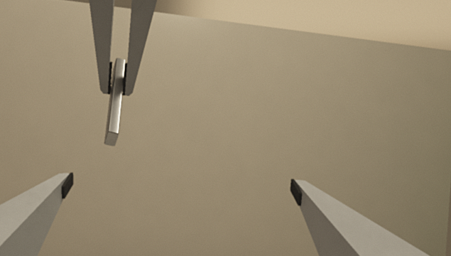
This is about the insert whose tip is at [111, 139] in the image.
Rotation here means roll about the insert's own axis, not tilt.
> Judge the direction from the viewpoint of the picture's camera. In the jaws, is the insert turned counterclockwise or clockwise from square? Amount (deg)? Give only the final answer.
Clockwise, 11°
